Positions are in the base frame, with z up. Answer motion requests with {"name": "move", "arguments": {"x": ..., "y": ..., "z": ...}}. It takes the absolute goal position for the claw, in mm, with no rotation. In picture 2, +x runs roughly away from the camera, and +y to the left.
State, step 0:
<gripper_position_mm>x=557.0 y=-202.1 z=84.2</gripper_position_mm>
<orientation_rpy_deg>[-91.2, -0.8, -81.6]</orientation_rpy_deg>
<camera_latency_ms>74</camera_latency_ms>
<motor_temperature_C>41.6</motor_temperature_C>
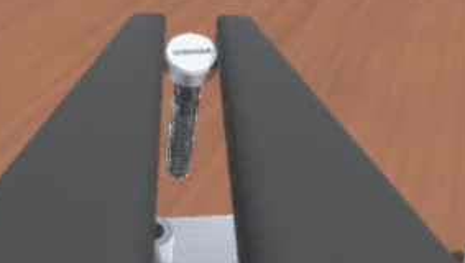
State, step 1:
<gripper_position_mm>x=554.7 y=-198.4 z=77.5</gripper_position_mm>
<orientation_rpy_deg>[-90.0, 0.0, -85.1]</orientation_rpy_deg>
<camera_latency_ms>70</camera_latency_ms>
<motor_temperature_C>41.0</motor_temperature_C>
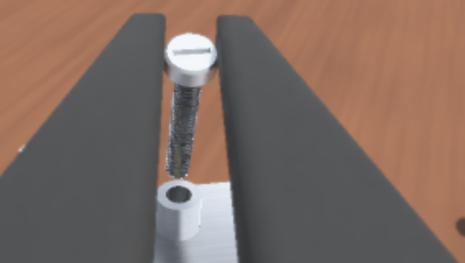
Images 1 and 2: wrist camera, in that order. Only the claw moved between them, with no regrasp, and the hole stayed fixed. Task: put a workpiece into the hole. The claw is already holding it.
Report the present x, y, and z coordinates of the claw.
x=554.7 y=-198.4 z=77.5
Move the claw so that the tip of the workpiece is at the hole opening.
{"name": "move", "arguments": {"x": 554.0, "y": -198.9, "z": 73.1}}
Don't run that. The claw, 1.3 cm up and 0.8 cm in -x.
{"name": "move", "arguments": {"x": 546.7, "y": -198.4, "z": 90.5}}
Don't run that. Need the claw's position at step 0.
x=557.0 y=-202.1 z=84.2
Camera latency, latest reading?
70 ms
